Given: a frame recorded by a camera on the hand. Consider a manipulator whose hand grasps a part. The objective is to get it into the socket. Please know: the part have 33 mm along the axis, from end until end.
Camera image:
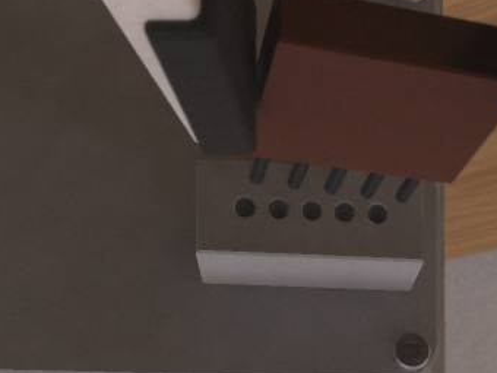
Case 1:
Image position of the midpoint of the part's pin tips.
(331, 187)
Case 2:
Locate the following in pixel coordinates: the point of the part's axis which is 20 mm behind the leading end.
(371, 107)
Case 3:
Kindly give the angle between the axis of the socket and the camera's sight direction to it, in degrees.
22
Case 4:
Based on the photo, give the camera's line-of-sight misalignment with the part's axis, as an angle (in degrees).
30
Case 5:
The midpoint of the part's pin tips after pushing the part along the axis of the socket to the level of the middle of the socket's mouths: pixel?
(324, 231)
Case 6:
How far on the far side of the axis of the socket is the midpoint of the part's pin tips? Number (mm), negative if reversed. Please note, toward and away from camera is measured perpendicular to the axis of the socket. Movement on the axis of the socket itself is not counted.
-3.0
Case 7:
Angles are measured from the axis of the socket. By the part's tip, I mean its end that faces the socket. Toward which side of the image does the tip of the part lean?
Left
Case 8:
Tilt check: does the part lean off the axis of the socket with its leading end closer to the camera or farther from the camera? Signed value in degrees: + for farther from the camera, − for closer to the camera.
-4
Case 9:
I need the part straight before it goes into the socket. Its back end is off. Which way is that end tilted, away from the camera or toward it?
Away from the camera.
